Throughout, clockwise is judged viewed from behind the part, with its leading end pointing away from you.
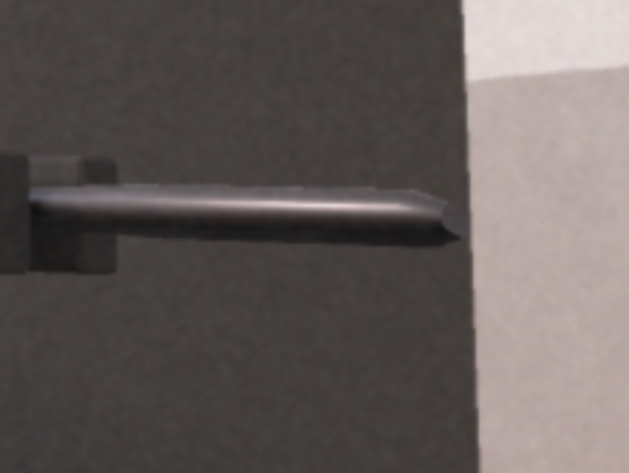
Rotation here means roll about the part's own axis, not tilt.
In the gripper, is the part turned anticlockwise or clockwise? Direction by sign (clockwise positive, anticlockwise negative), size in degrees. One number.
-15
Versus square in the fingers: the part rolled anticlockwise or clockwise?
anticlockwise
